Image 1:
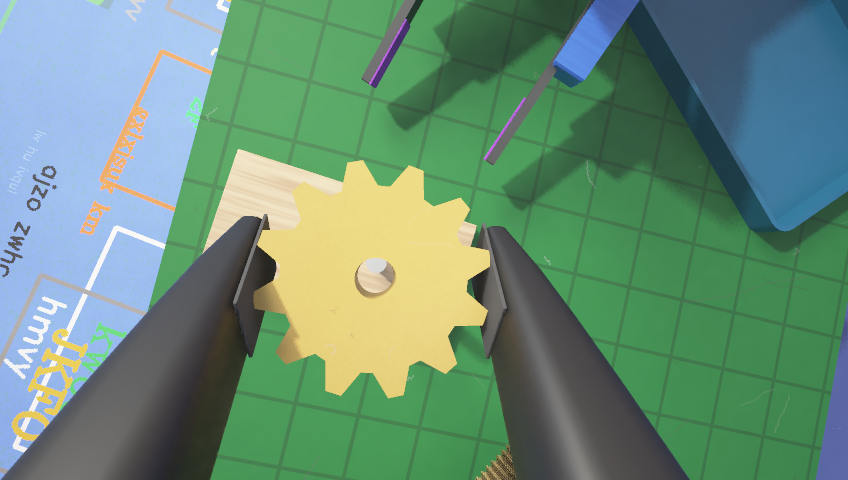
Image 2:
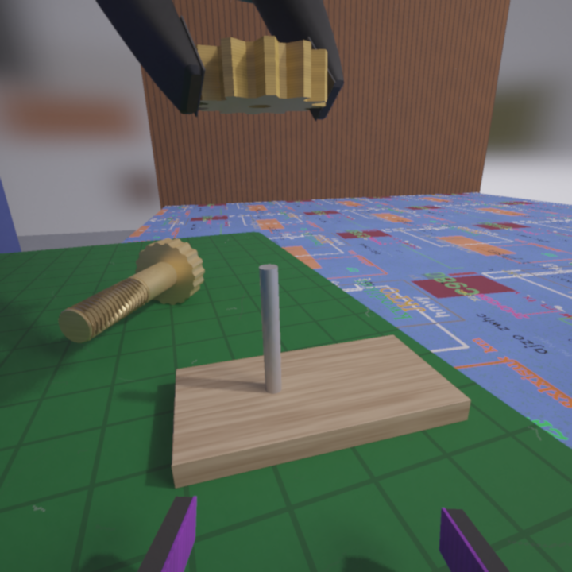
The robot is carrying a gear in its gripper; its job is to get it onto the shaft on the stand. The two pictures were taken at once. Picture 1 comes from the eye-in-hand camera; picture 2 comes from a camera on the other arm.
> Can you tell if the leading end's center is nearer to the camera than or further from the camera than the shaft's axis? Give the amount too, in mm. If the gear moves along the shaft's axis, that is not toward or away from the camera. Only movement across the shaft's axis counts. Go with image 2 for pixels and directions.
Further, 1 mm
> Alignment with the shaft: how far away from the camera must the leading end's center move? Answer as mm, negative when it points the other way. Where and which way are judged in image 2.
-1
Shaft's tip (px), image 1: (376, 262)
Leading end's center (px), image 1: (375, 275)
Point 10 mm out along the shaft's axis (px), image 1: (376, 263)
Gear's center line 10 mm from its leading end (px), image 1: (375, 277)
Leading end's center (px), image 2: (259, 106)
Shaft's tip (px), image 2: (268, 266)
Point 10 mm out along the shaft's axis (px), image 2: (267, 240)
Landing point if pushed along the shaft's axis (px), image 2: (266, 266)
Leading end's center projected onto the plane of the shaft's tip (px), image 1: (375, 266)
